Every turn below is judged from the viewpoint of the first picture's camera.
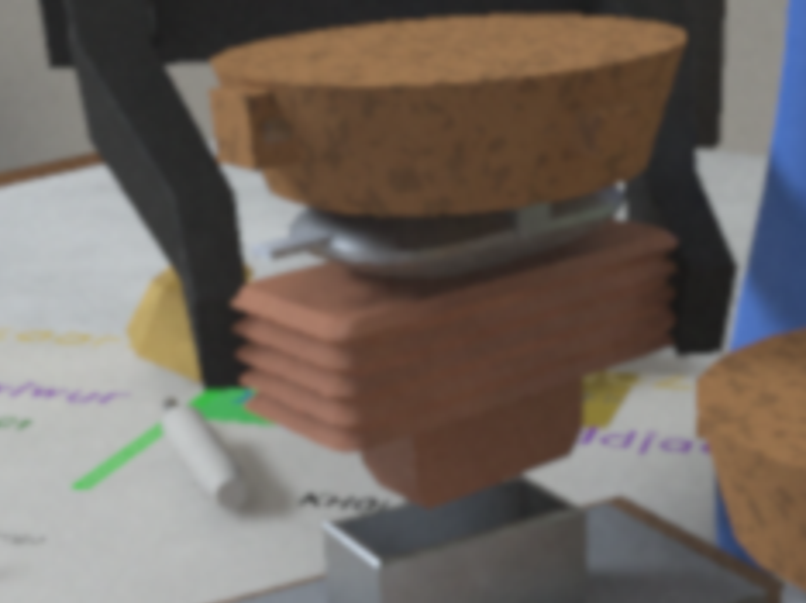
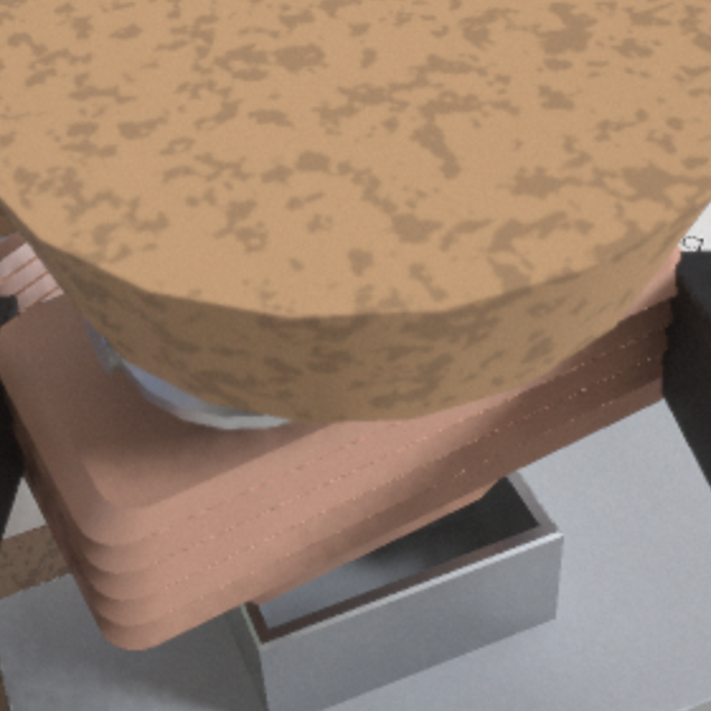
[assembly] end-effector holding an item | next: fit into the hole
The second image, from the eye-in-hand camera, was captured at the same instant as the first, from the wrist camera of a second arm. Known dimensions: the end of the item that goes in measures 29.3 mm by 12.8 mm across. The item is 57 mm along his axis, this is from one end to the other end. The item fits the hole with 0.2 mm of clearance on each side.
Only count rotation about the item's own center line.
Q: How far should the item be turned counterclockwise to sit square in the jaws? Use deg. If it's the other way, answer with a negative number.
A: -28
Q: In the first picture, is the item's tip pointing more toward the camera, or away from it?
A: away
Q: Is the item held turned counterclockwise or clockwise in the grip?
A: counterclockwise
